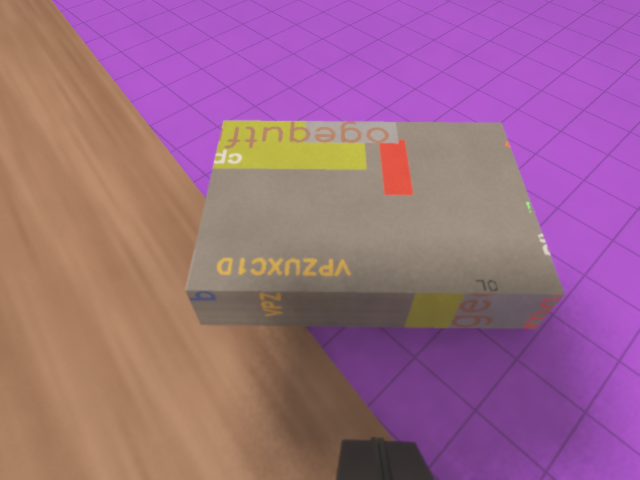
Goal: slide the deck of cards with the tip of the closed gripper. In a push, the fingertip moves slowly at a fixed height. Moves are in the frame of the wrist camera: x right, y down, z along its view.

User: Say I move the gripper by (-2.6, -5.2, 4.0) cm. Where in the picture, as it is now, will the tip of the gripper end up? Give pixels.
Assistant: (263, 198)

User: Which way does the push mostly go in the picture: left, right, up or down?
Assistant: up

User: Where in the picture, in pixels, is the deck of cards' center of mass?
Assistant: (364, 214)

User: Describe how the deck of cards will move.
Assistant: It slides, and turns clockwise by about 35° (seen from above).
